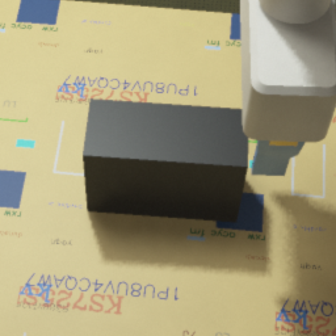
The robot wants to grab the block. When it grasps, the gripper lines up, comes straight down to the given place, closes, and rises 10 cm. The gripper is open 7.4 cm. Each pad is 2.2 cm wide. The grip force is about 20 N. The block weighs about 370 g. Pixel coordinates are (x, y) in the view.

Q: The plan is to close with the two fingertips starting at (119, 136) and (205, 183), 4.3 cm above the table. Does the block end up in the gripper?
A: No
